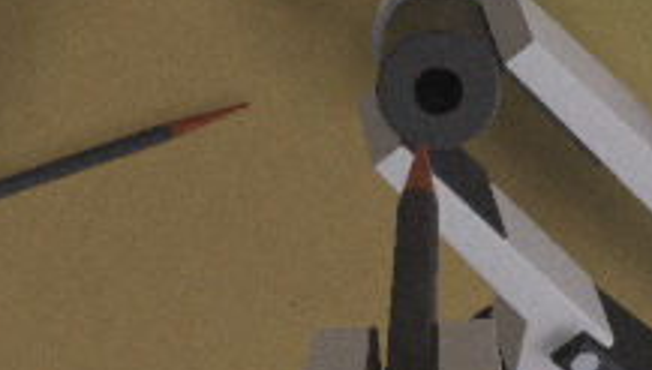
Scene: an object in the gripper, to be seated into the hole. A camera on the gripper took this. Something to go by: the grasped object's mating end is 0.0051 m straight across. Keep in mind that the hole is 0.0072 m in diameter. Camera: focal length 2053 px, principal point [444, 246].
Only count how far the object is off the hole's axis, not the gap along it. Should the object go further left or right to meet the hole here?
right
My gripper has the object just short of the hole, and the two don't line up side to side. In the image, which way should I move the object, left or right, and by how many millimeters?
Right, 2.1 mm
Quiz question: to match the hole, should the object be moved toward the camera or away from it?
Toward it
